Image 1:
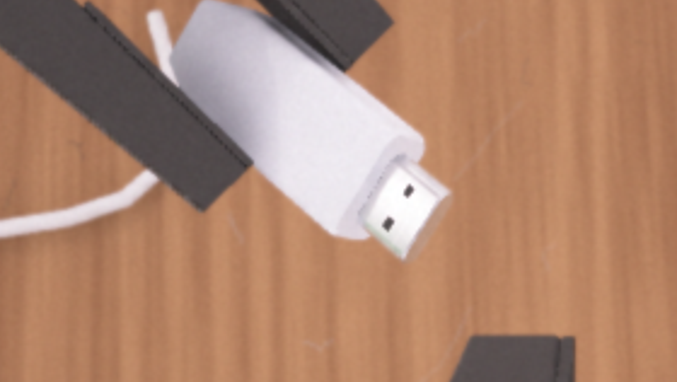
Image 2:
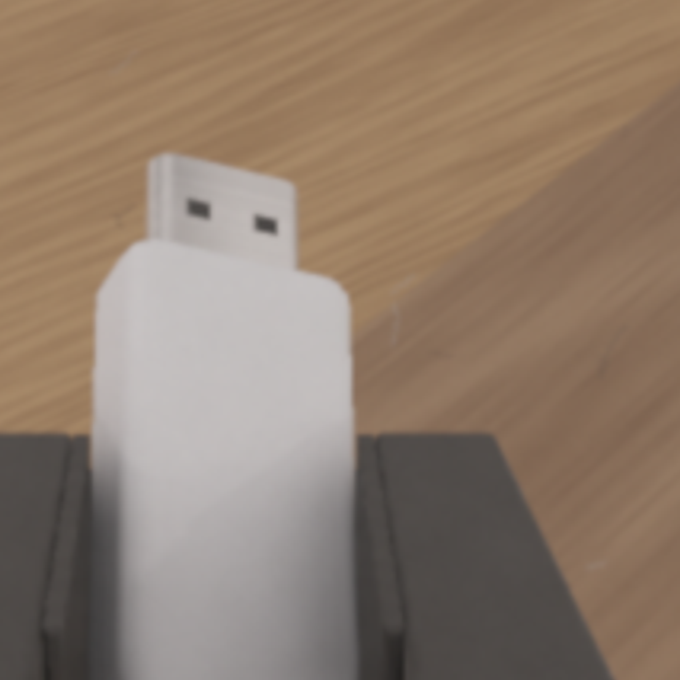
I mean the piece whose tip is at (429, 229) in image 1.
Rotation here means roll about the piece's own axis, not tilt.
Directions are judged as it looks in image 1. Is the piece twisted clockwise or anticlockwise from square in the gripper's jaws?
Anticlockwise
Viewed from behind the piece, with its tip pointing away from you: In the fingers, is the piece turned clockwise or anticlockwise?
Clockwise
